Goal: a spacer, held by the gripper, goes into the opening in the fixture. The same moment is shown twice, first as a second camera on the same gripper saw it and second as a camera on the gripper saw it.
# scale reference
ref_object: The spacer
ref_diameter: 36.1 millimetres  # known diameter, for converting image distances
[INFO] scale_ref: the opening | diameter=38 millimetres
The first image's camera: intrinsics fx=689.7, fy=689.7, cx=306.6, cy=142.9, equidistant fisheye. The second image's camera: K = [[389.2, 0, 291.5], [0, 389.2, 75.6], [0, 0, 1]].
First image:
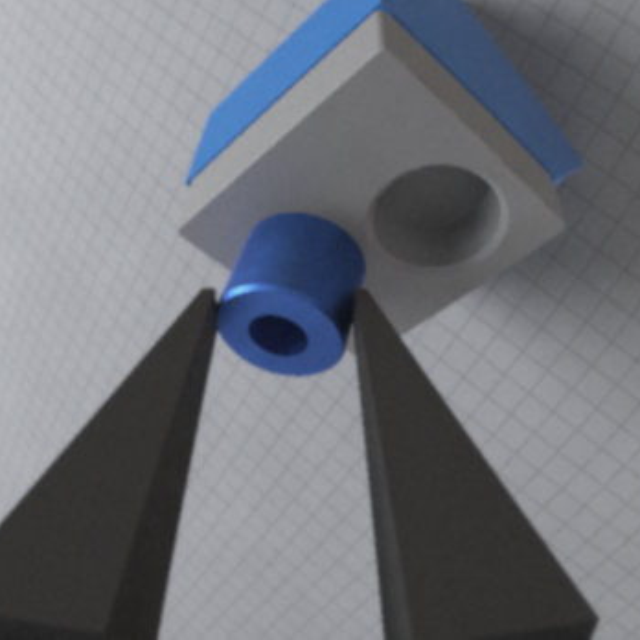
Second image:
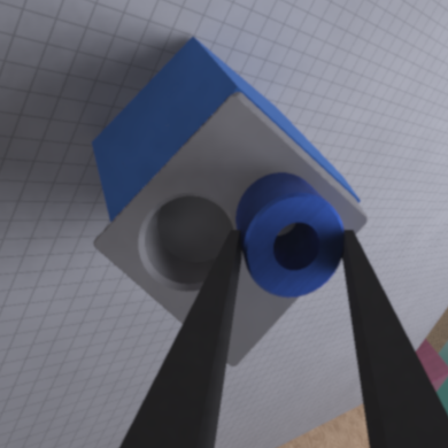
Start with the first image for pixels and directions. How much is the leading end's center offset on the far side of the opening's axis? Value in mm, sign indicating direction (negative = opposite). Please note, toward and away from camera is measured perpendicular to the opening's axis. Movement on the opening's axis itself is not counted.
9.4
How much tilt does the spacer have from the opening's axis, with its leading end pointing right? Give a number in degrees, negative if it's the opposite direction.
10
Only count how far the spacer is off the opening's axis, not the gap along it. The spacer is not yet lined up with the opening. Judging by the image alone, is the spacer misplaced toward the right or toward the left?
Toward the left
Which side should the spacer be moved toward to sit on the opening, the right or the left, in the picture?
right
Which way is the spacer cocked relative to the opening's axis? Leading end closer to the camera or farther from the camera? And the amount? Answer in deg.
0°
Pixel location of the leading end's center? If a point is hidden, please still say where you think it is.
(305, 260)
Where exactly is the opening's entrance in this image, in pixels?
(437, 223)
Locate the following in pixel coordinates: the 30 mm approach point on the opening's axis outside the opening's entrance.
(446, 298)
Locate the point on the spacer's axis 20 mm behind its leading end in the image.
(287, 308)
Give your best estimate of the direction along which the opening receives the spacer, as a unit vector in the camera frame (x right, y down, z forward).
[0.07, -0.54, 0.84]
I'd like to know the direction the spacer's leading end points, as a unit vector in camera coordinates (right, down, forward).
[0.23, -0.54, 0.81]
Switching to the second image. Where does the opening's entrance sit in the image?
(189, 242)
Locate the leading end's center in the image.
(279, 215)
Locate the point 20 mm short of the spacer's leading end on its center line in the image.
(290, 234)
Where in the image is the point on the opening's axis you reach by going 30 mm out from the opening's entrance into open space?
(171, 280)
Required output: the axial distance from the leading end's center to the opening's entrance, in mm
4.4
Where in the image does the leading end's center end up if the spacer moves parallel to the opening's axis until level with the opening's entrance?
(278, 211)
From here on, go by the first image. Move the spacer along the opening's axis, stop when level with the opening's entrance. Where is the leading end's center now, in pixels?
(306, 250)
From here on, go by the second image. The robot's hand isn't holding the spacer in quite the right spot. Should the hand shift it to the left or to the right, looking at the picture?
It should shift it to the left.
